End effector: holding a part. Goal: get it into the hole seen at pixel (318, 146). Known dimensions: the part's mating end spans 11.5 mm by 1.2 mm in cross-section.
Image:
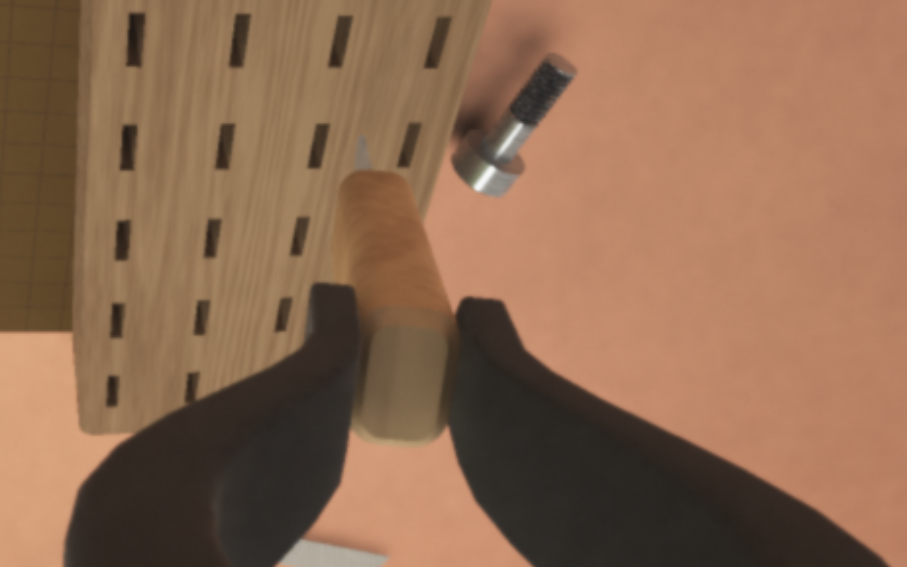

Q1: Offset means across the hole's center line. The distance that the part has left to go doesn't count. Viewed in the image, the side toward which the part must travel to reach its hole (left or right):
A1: Left
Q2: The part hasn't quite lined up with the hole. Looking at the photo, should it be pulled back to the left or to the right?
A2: It should be pulled back to the left.
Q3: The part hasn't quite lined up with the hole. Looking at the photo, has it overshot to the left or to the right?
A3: It has overshot to the right.
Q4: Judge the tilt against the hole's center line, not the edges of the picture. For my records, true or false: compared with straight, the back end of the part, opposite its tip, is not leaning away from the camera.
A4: True
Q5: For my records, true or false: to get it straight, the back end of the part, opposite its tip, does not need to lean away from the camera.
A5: False
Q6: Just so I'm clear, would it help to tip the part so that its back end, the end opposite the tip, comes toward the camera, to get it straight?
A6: No
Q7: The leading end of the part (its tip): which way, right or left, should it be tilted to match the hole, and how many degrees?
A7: Left, 3°
